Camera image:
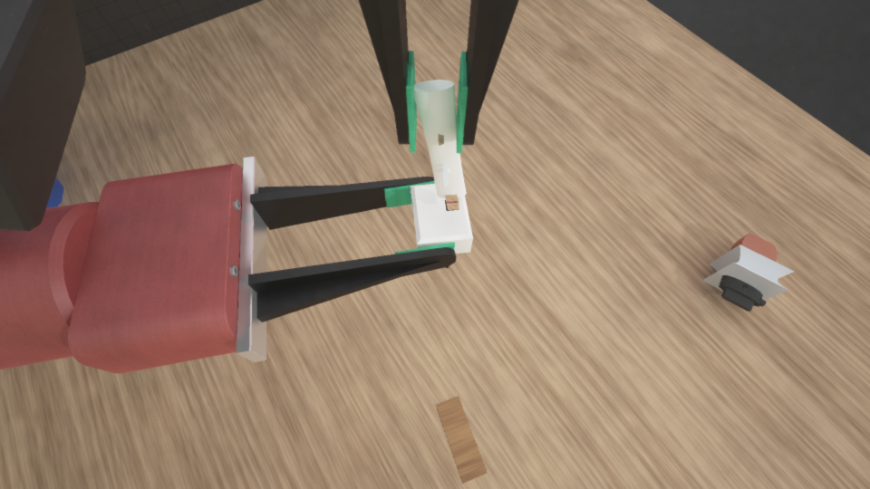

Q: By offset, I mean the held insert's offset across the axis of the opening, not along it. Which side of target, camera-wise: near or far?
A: Near.
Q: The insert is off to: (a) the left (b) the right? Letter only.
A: b
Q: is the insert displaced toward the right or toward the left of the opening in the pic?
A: toward the right
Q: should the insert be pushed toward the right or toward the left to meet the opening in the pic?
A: toward the left
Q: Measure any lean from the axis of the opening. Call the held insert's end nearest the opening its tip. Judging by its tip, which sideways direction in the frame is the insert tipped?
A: Right
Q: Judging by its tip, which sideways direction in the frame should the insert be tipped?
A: Left
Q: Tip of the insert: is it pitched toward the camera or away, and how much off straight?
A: Away, 4°
